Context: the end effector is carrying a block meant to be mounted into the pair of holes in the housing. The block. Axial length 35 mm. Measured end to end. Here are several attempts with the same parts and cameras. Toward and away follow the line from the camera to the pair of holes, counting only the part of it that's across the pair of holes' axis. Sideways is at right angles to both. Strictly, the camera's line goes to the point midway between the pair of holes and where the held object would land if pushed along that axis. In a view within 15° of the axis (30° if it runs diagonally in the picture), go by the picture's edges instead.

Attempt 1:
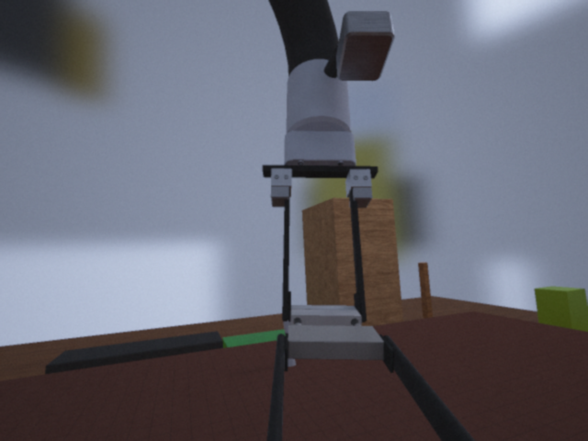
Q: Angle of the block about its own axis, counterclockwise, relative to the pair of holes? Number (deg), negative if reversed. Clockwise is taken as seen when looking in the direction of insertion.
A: 0
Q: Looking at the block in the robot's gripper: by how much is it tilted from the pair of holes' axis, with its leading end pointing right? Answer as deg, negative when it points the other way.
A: 0
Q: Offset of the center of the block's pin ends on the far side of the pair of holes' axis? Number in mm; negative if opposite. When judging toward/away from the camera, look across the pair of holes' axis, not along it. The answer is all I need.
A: 0.0
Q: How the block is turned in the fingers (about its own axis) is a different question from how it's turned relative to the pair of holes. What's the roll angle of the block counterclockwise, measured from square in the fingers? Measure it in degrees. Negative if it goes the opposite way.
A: 0
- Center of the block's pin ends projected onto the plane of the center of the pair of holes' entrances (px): (326, 322)
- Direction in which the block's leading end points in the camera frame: [0.00, -0.02, 1.00]

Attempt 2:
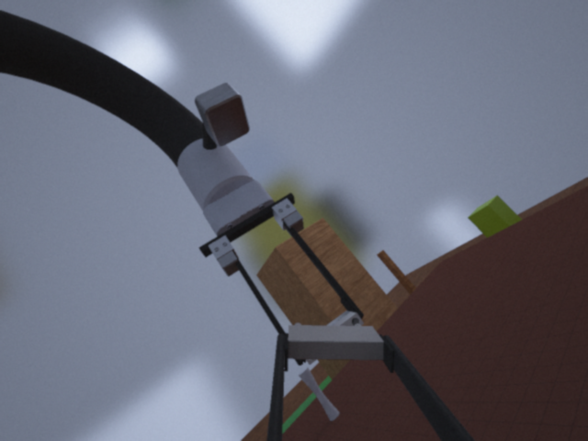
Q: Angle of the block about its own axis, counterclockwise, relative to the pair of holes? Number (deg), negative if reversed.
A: -33
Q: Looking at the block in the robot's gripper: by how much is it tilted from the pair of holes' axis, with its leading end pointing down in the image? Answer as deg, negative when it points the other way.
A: -16
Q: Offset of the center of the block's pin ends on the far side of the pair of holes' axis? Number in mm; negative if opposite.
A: -11.7
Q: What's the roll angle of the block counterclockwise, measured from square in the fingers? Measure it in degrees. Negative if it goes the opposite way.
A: 0
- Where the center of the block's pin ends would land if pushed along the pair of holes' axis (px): (322, 323)
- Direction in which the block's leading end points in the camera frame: [0.00, -0.02, 1.00]
